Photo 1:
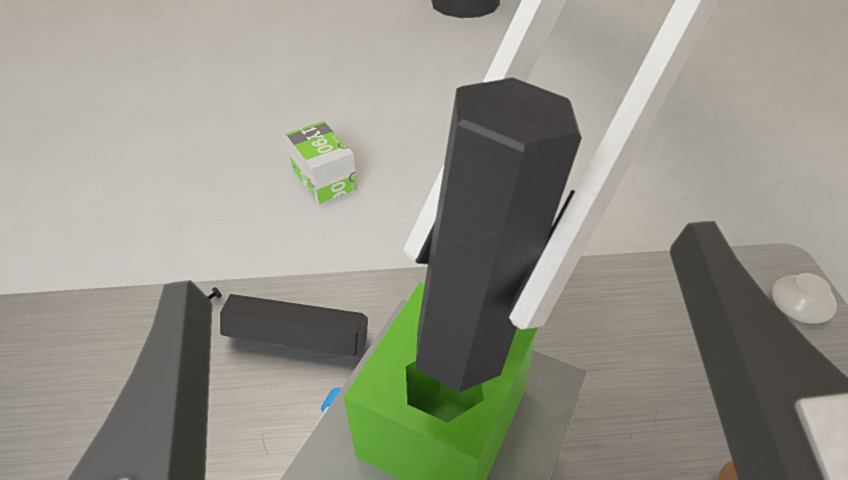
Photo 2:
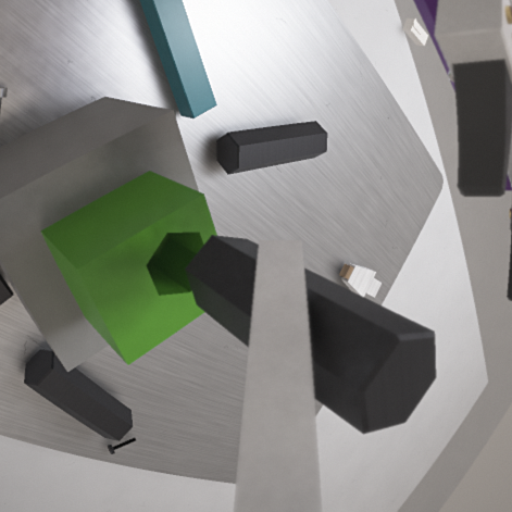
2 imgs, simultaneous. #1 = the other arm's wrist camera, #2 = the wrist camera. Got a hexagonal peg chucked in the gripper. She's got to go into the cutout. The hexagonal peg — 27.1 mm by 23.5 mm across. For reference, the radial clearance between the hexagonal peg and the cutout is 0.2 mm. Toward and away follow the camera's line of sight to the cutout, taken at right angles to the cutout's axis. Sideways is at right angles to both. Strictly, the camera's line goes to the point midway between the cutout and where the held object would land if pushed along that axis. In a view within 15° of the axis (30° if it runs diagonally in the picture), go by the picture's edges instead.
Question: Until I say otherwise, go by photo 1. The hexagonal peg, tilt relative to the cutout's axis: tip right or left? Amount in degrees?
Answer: Left, 7°
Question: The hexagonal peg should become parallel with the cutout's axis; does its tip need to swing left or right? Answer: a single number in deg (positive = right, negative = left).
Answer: +7
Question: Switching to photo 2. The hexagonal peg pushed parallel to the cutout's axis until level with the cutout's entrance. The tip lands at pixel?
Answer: (181, 247)
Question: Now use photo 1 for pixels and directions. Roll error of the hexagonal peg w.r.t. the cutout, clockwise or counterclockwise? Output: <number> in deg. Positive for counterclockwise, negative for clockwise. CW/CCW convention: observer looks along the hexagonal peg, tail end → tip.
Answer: -5
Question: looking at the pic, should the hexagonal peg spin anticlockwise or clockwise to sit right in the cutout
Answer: anticlockwise
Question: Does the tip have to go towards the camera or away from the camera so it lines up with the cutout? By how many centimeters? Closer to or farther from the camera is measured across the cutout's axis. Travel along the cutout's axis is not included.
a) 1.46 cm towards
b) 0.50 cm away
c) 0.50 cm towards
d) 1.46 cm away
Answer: b
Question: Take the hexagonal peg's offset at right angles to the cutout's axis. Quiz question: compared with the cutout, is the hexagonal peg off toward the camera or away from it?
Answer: Toward it
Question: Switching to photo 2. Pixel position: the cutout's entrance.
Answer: (179, 263)
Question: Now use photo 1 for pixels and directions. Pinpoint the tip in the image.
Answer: (457, 353)
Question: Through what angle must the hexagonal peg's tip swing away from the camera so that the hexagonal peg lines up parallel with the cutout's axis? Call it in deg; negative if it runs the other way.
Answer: +3
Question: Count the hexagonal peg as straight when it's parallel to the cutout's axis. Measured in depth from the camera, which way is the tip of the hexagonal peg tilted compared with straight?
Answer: Toward the camera
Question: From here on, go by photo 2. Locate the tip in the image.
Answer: (220, 270)
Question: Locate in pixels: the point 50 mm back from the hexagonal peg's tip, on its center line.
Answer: (318, 333)
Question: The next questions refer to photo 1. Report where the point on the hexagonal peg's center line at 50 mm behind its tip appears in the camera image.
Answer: (490, 220)
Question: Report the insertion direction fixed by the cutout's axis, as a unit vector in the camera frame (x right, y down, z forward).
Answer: [0.01, 0.70, 0.71]
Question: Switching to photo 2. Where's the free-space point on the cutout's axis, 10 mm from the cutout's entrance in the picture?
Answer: (194, 273)
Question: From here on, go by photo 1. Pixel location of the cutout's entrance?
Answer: (443, 382)
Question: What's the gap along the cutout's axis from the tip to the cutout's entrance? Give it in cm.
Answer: 2.41 cm
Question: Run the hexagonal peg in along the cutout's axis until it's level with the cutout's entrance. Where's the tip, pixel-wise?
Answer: (455, 397)
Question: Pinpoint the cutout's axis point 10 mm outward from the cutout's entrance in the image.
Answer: (444, 365)
